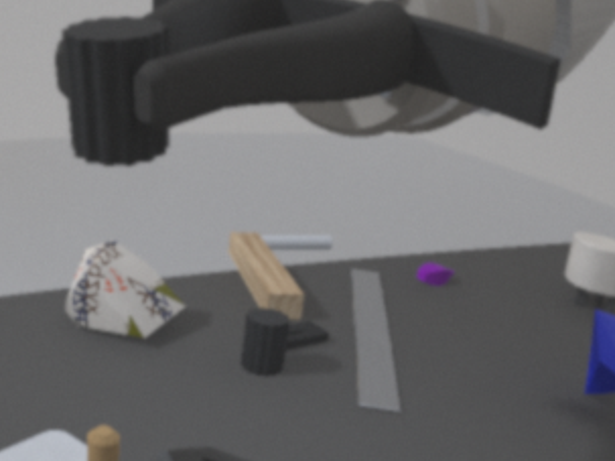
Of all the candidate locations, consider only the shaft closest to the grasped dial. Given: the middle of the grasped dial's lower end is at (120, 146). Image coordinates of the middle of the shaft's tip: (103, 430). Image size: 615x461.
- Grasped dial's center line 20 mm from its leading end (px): (115, 44)
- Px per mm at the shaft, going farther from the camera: 2.5
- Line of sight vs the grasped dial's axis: 67°
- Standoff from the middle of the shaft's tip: 60.9 mm
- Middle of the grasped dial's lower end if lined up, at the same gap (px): (109, 148)
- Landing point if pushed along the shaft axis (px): (113, 425)
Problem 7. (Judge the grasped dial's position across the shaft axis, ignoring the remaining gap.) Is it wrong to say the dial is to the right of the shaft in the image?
No
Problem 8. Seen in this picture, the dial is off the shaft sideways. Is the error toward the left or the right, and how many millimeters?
Toward the right, 2.0 mm
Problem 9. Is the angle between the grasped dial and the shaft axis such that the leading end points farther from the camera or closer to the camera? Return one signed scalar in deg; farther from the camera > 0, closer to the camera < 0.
13
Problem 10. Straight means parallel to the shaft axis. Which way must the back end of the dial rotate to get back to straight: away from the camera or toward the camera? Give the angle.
Away from the camera, 13°
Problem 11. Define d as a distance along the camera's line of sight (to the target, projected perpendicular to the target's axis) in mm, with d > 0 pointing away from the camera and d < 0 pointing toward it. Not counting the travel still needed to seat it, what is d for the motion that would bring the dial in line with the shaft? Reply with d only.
-2.2
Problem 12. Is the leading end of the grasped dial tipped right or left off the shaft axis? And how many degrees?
Right, 4°
